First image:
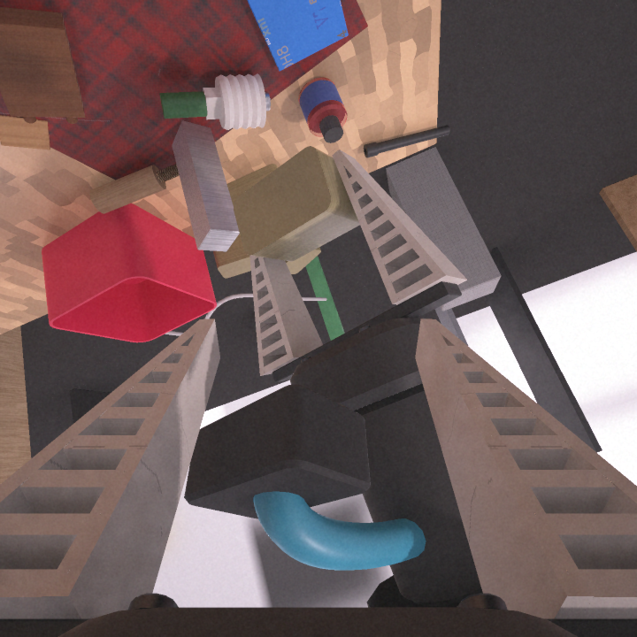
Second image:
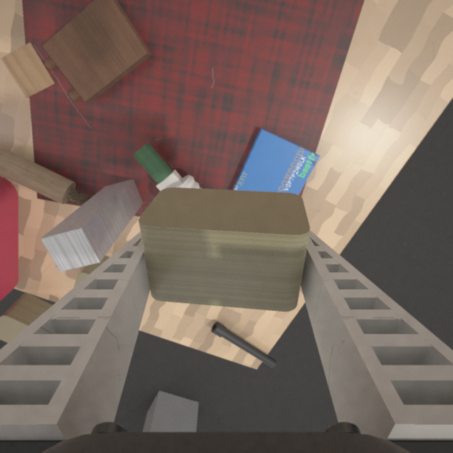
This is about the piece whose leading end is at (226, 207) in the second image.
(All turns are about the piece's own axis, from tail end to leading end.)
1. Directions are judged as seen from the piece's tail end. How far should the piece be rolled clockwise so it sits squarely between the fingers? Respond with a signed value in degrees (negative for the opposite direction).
7
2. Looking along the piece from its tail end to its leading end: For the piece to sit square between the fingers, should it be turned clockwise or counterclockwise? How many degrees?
Clockwise, 7 deg
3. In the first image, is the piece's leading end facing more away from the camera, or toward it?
Toward
